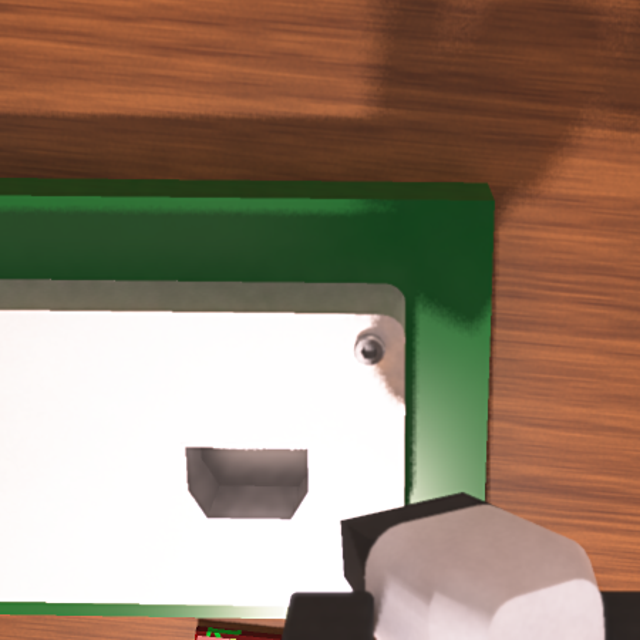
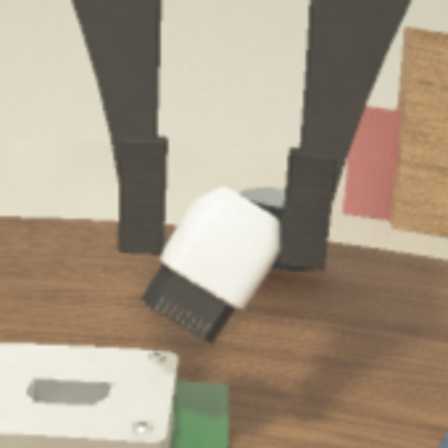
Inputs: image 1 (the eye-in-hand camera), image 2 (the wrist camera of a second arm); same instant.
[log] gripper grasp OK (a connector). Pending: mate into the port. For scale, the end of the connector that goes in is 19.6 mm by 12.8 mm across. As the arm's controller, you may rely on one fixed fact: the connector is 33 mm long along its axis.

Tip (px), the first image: [405, 550]
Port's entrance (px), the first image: [247, 483]
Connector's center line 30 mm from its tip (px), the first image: [533, 628]
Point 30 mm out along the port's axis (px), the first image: [207, 606]
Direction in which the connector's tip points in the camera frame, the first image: [-0.46, 0.05, 0.89]
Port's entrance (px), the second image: [68, 392]
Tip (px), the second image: [176, 321]
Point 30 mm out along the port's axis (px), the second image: [66, 276]
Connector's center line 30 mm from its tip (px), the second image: [244, 214]
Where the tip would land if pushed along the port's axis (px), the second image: [173, 396]
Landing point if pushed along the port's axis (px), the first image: [406, 477]
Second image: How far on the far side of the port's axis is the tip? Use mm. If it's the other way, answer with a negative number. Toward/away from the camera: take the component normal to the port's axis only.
-1
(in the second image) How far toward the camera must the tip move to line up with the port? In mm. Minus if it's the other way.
-1
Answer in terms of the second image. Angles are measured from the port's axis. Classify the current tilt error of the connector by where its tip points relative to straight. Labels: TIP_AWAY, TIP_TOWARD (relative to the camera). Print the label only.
TIP_TOWARD
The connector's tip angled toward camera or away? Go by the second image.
toward
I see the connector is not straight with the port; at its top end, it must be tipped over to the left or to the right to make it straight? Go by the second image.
It must be tipped to the left.
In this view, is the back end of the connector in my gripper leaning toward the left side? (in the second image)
No
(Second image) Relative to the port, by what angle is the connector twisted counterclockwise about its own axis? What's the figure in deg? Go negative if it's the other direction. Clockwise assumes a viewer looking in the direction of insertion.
0
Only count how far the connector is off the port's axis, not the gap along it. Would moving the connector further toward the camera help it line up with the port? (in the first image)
No
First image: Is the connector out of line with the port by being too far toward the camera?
Yes
